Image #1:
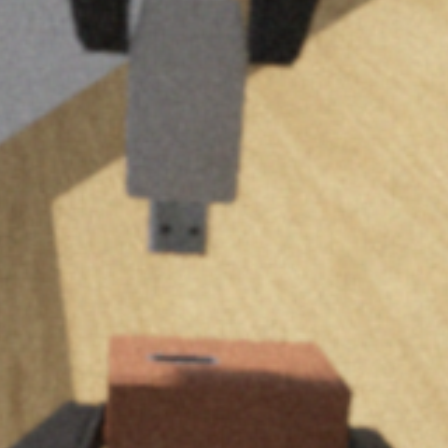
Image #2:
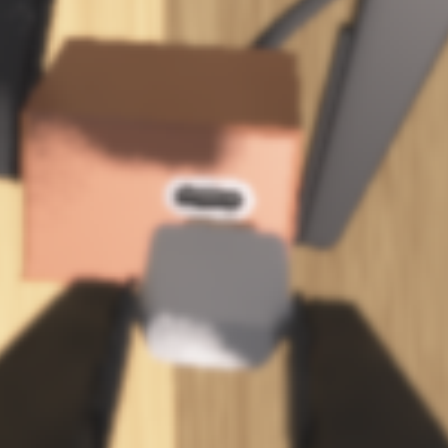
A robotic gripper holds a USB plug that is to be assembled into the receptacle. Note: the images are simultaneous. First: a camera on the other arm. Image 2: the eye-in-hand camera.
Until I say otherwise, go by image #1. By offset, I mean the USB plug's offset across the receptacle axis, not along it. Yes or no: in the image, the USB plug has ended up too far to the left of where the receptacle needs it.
Yes
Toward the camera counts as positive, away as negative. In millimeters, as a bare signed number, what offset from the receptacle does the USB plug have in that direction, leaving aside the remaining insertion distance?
2.0
